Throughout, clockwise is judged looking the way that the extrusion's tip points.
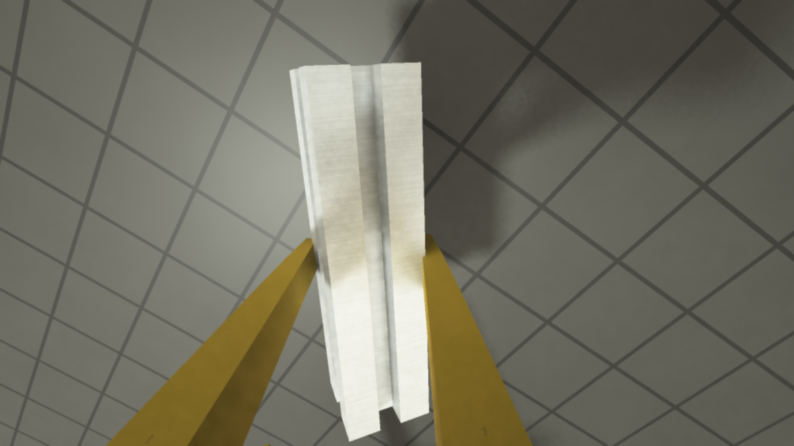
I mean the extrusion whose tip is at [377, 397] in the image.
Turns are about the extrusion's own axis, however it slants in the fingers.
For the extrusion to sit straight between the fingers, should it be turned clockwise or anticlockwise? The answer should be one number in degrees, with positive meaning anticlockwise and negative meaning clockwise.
-22
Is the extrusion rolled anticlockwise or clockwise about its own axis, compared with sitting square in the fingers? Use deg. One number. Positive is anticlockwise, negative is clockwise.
22
